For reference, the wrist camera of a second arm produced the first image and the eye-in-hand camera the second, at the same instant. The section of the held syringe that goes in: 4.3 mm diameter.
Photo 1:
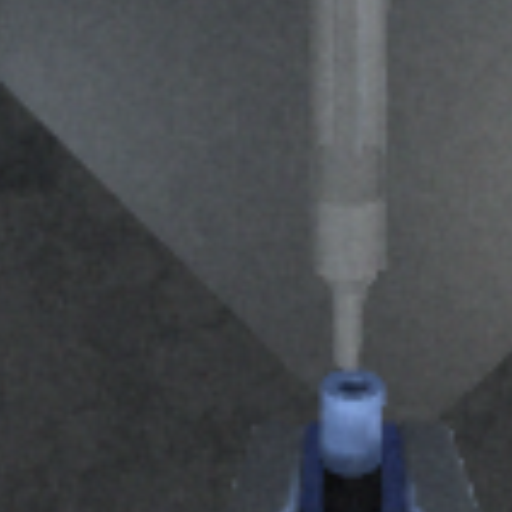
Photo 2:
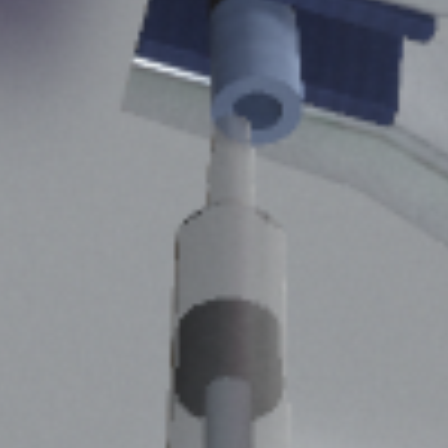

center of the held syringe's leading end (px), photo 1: [347, 363]
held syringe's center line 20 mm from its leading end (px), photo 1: [348, 222]
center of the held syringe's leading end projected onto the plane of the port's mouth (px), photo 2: [231, 113]
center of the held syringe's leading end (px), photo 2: [231, 128]
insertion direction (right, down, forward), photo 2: [-0.01, -0.78, 0.62]
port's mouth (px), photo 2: [257, 111]
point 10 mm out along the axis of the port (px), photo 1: [352, 317]
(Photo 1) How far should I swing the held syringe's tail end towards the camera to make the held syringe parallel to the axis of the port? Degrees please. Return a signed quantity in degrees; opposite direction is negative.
2.2
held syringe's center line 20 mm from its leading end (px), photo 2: [229, 298]
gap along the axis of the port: 2.0 mm
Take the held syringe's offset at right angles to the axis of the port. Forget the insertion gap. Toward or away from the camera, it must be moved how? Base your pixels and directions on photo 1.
Toward the camera
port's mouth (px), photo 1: [352, 384]
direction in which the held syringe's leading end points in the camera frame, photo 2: [0.03, -0.77, 0.63]
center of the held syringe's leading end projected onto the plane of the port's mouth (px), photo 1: [347, 376]
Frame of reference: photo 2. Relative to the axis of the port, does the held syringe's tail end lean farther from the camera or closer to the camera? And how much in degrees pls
0.8 degrees closer
